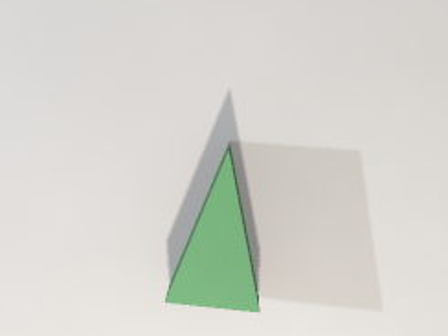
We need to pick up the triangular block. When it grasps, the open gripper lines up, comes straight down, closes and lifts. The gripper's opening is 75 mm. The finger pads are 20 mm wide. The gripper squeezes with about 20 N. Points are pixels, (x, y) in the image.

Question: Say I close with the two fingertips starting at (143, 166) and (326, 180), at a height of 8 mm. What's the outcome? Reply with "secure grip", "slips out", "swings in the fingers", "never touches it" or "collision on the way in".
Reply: secure grip
